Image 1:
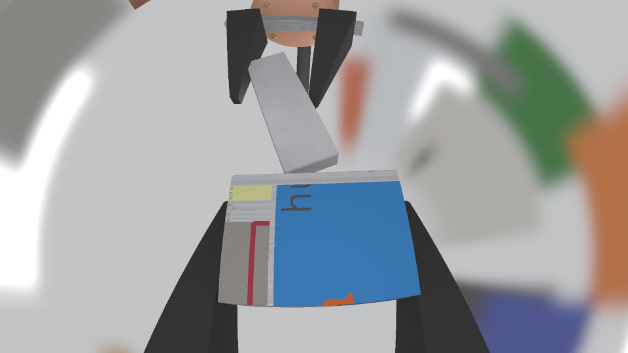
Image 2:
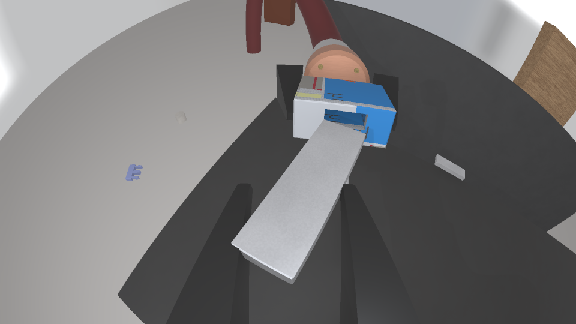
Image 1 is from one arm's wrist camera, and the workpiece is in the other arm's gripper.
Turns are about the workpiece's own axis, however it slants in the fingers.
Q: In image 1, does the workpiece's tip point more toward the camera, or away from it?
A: Toward
